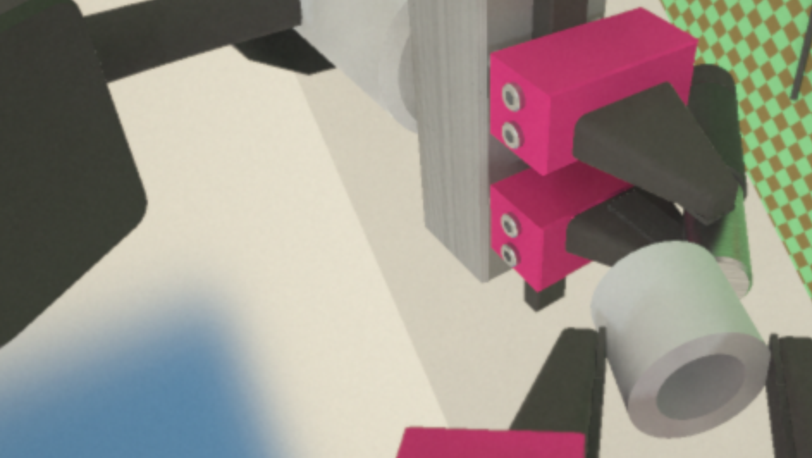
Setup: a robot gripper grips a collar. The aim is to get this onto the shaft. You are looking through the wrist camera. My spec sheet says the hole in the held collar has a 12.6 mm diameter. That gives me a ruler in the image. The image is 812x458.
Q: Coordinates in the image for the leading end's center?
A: (655, 293)
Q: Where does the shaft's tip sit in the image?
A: (718, 284)
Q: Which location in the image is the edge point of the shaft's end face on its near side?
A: (718, 262)
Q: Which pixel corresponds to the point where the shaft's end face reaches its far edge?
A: (718, 305)
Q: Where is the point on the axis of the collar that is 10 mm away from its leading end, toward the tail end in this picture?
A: (679, 342)
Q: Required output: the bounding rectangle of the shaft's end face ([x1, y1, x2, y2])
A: [688, 262, 748, 305]
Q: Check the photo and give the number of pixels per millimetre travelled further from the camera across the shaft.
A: 4.2
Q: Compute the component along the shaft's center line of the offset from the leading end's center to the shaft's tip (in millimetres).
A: 11.3
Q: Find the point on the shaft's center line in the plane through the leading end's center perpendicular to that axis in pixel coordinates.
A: (722, 336)
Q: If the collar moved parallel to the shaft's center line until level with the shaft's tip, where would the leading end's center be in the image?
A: (657, 241)
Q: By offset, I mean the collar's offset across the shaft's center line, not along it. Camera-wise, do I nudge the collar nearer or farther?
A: farther
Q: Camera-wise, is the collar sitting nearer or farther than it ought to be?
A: nearer
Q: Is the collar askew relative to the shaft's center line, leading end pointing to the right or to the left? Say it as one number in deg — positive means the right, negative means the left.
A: -20
